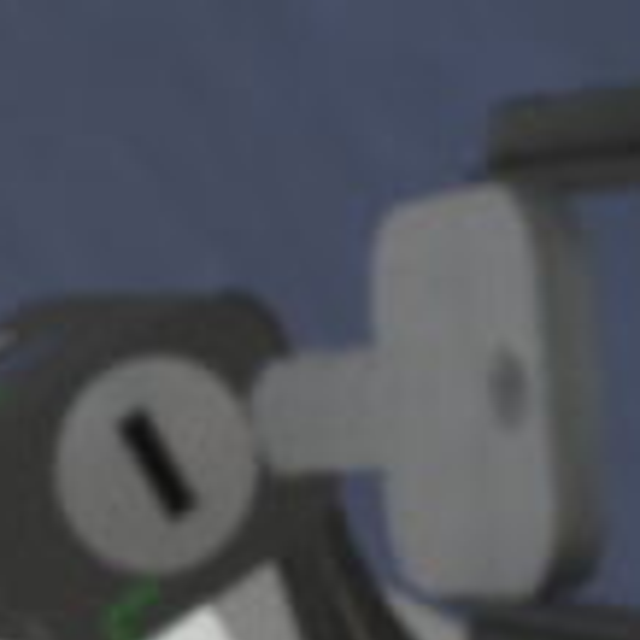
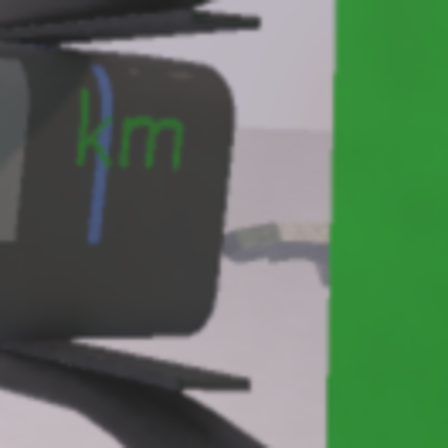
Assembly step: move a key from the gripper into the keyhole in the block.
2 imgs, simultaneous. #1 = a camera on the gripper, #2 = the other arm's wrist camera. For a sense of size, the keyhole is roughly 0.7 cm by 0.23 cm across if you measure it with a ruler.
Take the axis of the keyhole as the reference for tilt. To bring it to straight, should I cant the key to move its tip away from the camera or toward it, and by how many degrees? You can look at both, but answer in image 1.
Tip toward the camera, 3°
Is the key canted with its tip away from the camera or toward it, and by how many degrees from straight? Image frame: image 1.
Tip away from the camera, 3°
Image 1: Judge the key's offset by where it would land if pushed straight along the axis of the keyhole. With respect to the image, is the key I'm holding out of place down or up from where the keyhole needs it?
up
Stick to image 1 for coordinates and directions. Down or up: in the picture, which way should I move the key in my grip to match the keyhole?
down
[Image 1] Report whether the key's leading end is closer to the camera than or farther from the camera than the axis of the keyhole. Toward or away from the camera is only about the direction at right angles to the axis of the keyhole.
Farther
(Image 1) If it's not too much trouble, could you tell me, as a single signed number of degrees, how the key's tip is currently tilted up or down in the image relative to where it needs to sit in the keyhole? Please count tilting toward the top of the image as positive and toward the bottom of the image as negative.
-4°
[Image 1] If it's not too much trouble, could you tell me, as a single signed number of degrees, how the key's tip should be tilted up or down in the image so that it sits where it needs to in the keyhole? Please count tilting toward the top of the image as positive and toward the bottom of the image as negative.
+4°
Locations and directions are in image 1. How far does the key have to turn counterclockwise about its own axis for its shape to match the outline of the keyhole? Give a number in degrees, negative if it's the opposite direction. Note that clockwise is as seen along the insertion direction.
+29
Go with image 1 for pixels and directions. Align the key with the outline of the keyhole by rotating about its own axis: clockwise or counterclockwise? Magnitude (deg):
29° counterclockwise
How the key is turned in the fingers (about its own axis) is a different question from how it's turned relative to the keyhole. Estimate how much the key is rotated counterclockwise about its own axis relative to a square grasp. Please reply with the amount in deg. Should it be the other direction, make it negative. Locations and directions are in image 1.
+6
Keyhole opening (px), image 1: (157, 464)
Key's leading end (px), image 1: (266, 414)
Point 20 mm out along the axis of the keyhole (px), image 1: (291, 482)
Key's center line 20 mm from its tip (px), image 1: (407, 400)
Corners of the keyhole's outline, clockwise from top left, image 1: (112, 424), (144, 403), (201, 505), (170, 526)
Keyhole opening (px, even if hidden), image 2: (153, 198)
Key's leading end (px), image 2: (229, 243)
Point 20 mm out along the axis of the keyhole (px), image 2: (323, 204)
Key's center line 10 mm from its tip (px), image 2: (304, 243)
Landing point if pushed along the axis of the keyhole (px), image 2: (136, 241)
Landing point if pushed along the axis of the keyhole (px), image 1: (196, 408)
